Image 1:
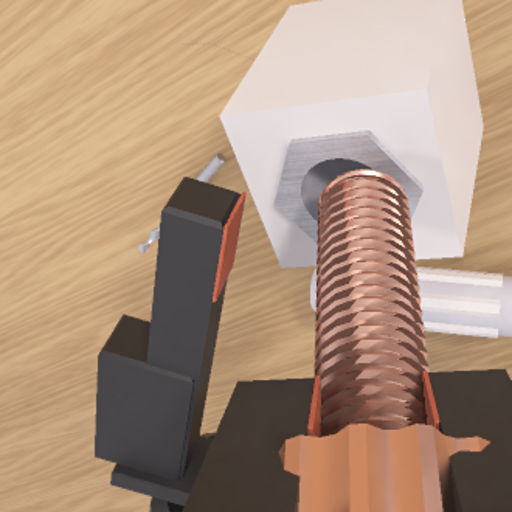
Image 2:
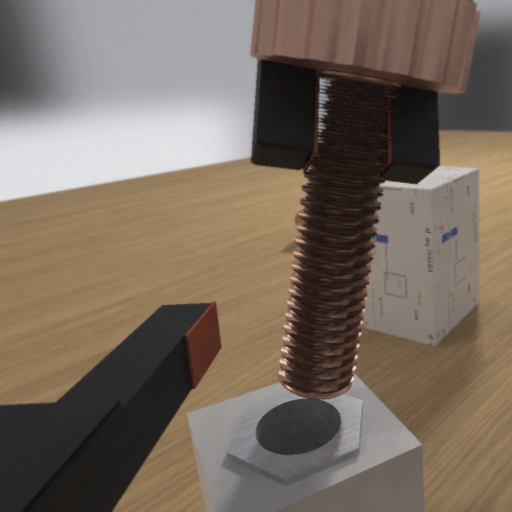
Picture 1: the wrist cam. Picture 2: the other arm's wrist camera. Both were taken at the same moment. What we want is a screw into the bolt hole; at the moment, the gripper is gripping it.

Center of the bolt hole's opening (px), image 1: (346, 198)
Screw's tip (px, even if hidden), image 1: (363, 205)
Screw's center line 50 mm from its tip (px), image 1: (371, 384)
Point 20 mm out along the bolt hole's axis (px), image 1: (326, 254)
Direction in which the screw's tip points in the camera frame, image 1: [-0.03, -0.66, 0.75]
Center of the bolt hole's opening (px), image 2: (298, 424)
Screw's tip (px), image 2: (315, 379)
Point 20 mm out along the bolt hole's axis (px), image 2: (290, 354)
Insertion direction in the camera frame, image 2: [0.06, 0.96, 0.28]
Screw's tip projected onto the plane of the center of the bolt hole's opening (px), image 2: (318, 407)
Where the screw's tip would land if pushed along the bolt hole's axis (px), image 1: (370, 182)
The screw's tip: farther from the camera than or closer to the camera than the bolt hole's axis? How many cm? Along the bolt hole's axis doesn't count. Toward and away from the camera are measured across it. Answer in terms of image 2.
Farther, 0.54 cm
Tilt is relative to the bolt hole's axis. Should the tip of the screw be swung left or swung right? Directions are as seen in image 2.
It should be swung right.
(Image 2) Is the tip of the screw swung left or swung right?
It's swung left.
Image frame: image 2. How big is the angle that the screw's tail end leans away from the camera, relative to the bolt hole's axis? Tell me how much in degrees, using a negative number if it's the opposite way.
1
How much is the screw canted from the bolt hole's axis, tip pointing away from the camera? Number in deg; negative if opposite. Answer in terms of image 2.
-1
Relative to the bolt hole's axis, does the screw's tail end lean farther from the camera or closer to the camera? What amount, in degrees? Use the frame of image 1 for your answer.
Closer, 4°
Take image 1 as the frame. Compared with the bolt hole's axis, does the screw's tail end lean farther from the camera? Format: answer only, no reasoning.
No
